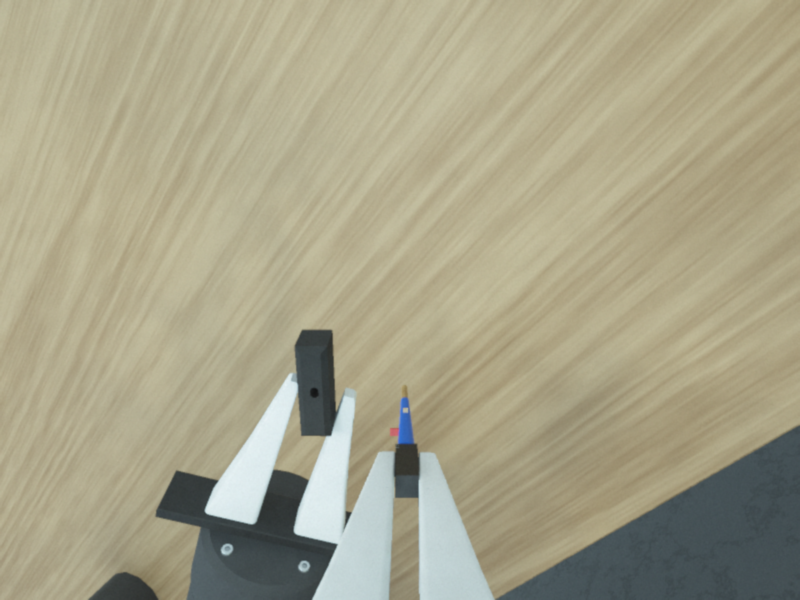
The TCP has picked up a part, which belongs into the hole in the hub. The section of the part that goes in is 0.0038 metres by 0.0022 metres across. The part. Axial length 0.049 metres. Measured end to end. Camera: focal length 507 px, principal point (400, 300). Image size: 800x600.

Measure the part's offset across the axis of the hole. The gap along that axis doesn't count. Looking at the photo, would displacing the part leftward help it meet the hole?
Yes
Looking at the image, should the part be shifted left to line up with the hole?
Yes
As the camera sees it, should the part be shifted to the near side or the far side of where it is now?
the far side
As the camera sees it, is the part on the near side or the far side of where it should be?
the near side
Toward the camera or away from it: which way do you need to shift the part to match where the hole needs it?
Away
